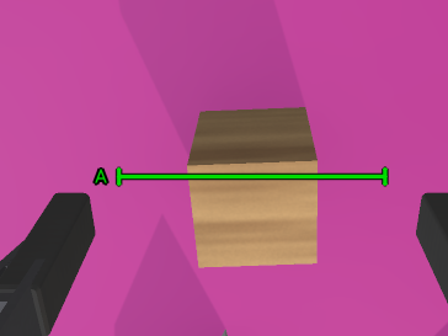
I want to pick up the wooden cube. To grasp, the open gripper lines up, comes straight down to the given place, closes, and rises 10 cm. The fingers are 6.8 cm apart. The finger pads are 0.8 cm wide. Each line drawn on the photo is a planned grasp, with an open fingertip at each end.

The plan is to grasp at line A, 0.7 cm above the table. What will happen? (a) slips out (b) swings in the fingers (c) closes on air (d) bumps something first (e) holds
e
